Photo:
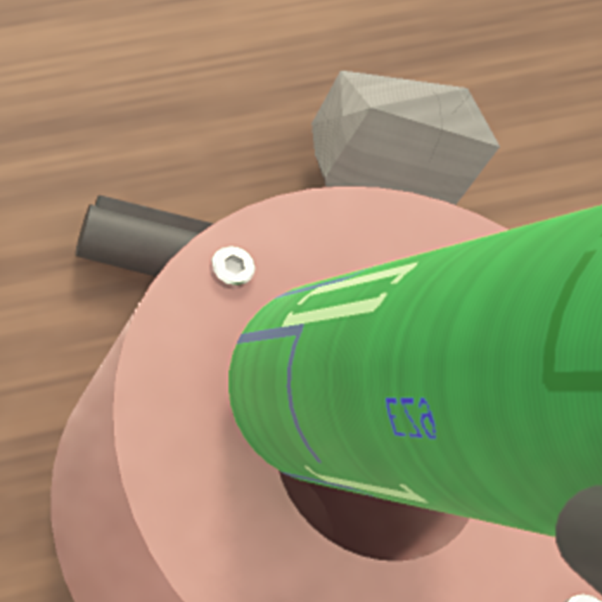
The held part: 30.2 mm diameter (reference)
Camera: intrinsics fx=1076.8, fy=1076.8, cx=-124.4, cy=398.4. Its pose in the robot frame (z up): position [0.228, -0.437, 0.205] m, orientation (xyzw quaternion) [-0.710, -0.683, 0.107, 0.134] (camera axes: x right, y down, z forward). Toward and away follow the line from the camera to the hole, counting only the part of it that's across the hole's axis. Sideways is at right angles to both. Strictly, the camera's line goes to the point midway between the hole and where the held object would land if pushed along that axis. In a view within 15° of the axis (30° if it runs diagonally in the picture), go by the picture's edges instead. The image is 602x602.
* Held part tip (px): x=330, y=382
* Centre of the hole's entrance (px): x=377, y=460
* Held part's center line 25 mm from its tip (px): x=408, y=381
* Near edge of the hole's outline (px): x=300, y=514
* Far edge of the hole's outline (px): x=450, y=407
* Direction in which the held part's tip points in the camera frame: [0.03, -0.01, 1.00]
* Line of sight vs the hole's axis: 31 degrees
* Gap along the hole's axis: 5.4 mm
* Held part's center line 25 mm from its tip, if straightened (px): x=414, y=313
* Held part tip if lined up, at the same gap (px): x=394, y=449
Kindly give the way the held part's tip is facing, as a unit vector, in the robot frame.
[-0.34, 0.08, -0.94]
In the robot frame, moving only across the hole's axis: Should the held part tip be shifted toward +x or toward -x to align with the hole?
+x
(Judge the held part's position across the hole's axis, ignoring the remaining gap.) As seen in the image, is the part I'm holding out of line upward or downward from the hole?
upward
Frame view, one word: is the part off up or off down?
up
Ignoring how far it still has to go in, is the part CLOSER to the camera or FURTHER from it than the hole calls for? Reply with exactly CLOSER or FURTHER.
CLOSER
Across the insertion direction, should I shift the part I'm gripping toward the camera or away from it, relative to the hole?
I should shift it away from the camera.
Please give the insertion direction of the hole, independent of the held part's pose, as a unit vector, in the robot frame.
[0.00, 0.00, -1.00]
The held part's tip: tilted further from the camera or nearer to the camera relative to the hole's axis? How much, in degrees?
14 degrees further
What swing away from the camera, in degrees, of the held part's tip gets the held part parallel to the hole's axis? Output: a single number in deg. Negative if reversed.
-14
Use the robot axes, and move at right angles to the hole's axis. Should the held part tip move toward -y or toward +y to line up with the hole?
+y
